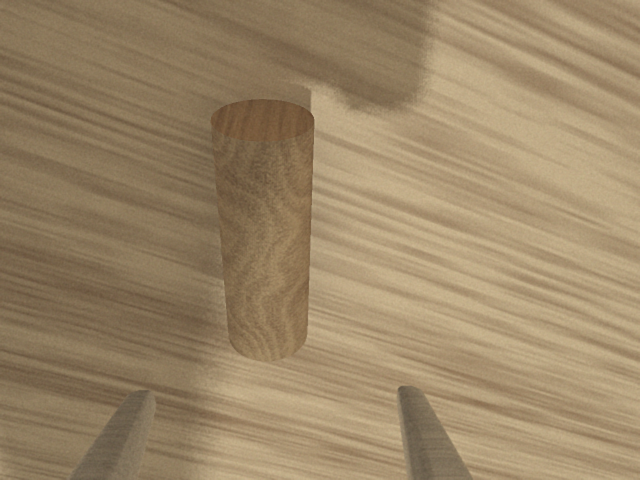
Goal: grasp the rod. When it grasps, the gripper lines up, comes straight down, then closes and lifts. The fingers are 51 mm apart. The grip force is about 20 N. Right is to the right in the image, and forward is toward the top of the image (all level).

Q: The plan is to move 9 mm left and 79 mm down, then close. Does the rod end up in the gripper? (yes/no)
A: no

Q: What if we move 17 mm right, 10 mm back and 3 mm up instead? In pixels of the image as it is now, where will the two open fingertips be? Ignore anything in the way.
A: (238, 440) and (473, 436)

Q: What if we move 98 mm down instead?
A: (218, 172) and (363, 170)
